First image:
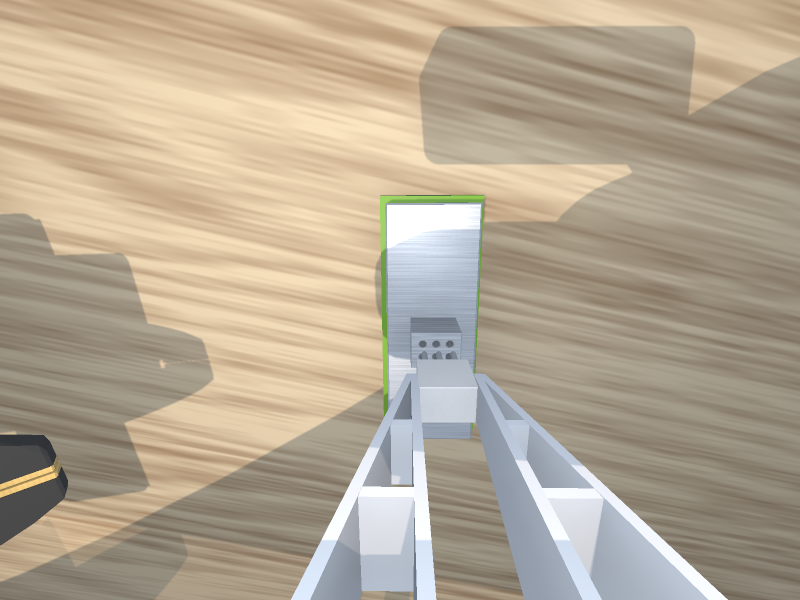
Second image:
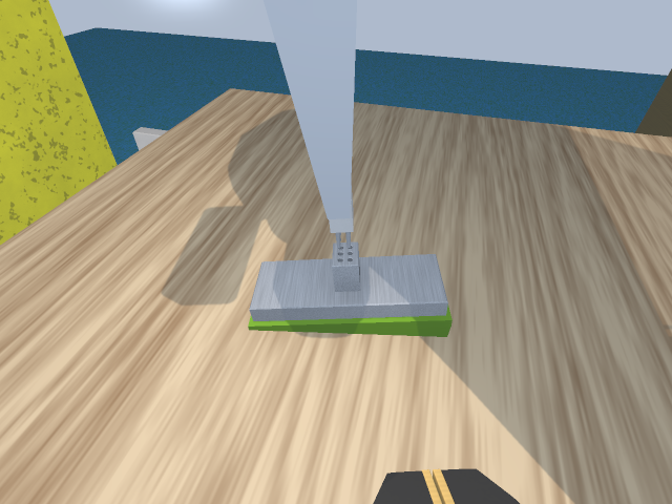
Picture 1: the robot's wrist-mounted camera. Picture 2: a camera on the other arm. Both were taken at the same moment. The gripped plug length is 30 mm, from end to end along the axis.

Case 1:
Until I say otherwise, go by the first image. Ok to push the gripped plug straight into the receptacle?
Yes. It's lined up and straight, so push it straight in.
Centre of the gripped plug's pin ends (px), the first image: (438, 360)
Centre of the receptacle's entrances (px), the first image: (436, 350)
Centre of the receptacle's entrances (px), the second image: (345, 253)
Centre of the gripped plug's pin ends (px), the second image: (344, 240)
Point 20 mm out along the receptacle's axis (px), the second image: (342, 223)
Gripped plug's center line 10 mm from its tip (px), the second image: (342, 225)
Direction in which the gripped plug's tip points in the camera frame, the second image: [0.09, 0.75, 0.66]
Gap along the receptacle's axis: 8.8 mm
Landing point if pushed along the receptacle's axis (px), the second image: (345, 253)
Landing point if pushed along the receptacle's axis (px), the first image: (436, 350)
